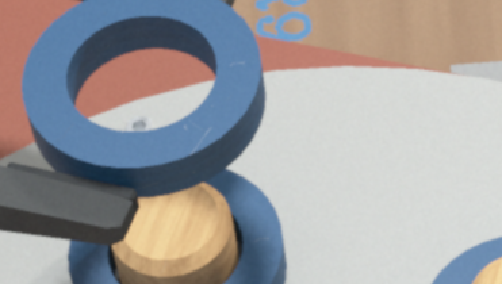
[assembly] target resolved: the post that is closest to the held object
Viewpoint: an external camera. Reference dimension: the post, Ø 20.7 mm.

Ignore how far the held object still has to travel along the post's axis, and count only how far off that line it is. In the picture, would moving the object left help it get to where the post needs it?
Yes
